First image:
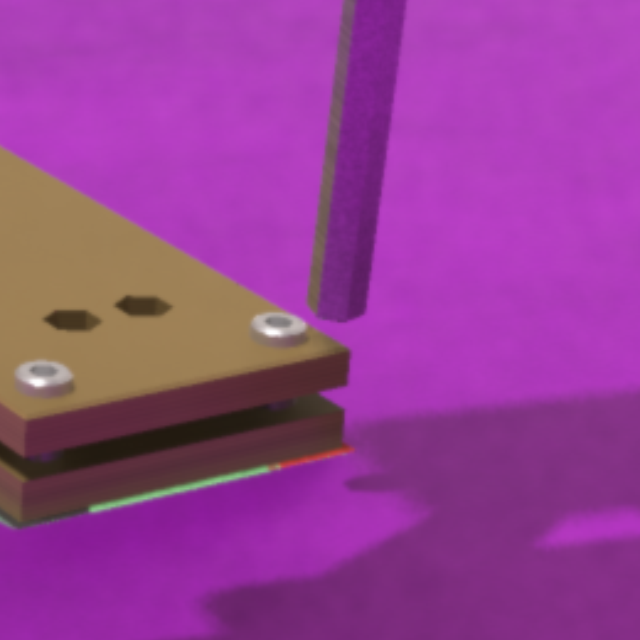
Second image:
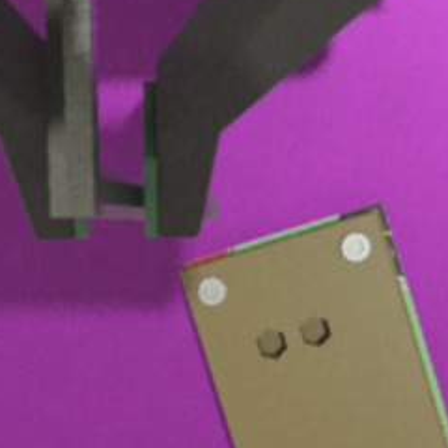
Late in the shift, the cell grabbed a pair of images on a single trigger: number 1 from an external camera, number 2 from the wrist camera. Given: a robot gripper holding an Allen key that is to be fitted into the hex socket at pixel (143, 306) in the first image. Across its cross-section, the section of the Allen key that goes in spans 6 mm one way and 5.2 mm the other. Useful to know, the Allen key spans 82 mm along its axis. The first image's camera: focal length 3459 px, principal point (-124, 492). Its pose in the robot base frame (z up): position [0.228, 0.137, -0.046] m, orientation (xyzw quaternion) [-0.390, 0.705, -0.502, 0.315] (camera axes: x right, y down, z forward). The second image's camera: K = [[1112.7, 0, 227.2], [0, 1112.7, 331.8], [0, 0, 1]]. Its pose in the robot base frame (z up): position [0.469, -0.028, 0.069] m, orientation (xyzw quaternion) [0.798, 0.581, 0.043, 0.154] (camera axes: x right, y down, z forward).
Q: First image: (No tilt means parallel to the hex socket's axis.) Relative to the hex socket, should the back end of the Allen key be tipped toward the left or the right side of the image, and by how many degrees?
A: Toward the left side, 2 degrees
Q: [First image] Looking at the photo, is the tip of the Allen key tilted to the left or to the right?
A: To the left.
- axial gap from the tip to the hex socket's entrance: 1.0 cm
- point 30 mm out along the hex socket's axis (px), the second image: (250, 371)
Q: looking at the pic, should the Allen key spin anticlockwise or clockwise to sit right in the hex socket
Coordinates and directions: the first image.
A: anticlockwise
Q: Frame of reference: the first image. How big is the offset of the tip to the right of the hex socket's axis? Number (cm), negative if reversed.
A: 2.0
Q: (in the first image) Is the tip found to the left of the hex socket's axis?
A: no
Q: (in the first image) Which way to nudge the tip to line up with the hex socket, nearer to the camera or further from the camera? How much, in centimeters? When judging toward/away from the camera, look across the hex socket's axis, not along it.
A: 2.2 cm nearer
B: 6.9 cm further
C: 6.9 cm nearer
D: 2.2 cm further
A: D
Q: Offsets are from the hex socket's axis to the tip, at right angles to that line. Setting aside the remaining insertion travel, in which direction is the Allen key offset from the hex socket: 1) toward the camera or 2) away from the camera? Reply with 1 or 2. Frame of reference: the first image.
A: 1
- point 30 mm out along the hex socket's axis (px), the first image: (161, 37)
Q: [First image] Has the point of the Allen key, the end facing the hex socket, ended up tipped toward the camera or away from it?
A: Away from it
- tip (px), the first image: (335, 311)
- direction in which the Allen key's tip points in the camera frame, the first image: [-0.05, 0.88, 0.47]
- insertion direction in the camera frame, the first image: [-0.03, 0.90, 0.43]
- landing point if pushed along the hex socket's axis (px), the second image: (214, 205)
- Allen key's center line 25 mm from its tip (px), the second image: (176, 203)
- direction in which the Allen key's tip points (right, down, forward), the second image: [0.17, -0.09, 0.98]
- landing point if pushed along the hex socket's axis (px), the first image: (327, 401)
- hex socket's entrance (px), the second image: (271, 344)
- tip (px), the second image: (205, 206)
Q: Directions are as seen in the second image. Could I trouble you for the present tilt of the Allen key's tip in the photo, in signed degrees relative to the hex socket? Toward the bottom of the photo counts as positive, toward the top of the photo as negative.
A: +3°
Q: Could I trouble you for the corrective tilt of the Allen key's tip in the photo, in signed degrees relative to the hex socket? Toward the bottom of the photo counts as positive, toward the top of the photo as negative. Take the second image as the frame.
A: -3°
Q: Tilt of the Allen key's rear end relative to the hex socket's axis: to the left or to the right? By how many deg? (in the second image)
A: 1 degree left
